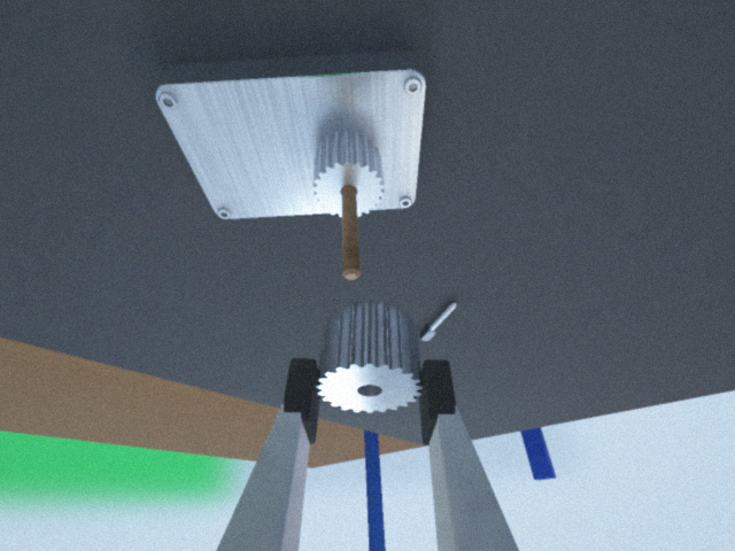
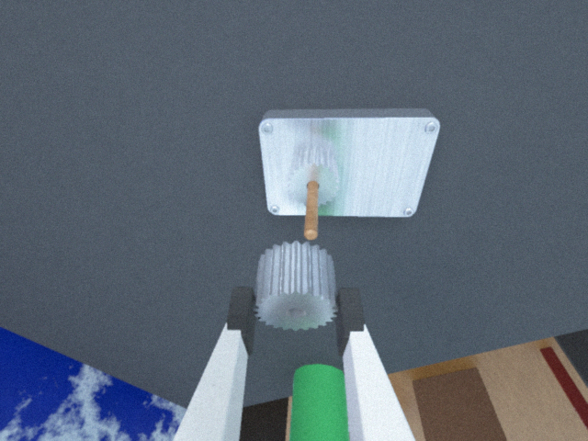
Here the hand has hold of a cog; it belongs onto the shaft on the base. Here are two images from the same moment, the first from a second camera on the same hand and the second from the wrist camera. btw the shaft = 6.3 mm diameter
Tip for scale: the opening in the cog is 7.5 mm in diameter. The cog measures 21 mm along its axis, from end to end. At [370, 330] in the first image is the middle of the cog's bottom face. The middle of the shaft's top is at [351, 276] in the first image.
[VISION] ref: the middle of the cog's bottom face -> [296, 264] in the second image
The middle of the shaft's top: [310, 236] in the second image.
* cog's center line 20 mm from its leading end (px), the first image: [369, 387]
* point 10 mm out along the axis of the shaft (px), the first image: [352, 300]
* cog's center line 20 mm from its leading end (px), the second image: [295, 310]
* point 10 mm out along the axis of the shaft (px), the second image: [309, 251]
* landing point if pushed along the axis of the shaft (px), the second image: [299, 232]
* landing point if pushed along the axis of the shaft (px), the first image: [367, 280]
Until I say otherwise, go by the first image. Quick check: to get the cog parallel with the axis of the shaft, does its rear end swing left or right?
right
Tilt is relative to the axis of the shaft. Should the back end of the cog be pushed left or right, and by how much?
Right, 3°
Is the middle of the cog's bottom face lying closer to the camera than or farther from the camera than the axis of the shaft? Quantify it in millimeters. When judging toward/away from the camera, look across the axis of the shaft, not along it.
farther, 2.3 mm
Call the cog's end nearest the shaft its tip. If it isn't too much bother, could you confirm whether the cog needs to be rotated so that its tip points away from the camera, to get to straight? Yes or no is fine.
No
